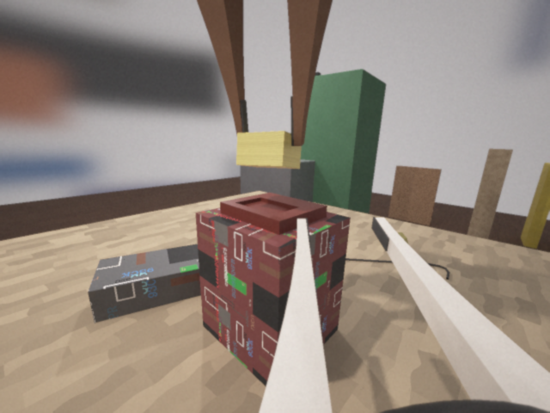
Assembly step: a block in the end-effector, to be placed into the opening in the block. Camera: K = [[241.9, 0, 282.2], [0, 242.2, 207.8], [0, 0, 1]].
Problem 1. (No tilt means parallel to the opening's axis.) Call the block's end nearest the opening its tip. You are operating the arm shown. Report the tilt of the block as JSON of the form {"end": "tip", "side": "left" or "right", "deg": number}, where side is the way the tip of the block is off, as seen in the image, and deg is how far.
{"end": "tip", "side": "left", "deg": 2}
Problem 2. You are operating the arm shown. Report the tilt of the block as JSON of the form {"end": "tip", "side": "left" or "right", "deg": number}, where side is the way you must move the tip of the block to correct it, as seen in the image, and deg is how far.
{"end": "tip", "side": "right", "deg": 2}
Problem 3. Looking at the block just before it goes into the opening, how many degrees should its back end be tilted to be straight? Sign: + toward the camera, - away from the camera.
+8°
